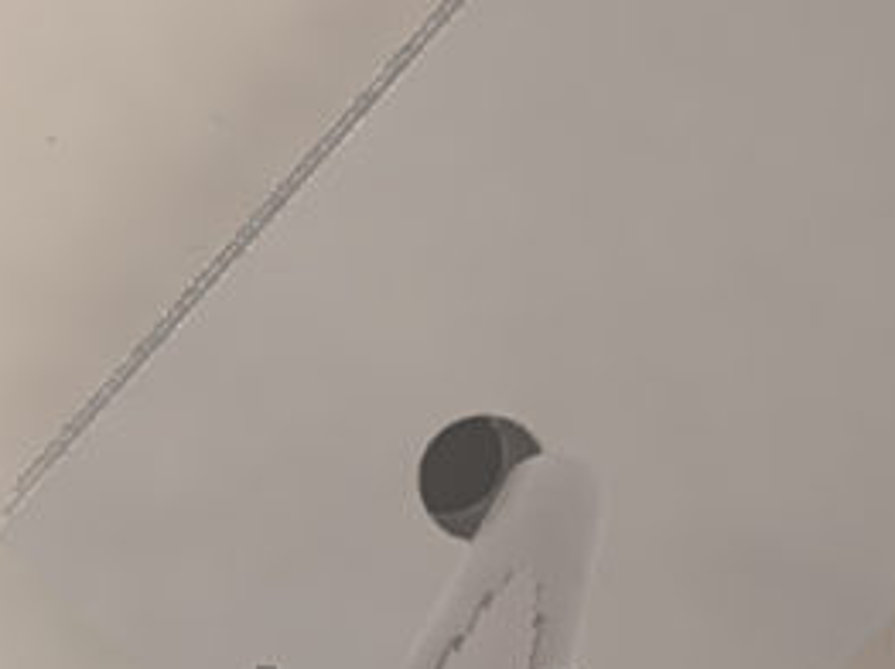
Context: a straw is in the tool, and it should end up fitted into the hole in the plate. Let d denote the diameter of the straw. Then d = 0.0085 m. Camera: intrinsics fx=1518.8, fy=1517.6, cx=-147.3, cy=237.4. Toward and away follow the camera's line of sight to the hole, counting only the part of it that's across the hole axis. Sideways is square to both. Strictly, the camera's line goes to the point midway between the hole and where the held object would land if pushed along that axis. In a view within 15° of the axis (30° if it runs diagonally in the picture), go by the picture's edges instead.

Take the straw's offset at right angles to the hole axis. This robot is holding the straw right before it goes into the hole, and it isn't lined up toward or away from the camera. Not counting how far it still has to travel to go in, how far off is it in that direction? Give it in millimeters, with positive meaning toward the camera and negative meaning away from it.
-2.0 mm
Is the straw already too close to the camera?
No
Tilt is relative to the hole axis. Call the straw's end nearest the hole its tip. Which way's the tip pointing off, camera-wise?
Away from the camera.
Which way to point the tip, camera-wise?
Toward the camera.
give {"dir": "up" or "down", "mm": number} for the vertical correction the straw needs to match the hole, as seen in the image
{"dir": "down", "mm": 1.3}
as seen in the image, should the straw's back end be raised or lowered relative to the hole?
it should be raised.
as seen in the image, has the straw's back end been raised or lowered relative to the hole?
it's been lowered.
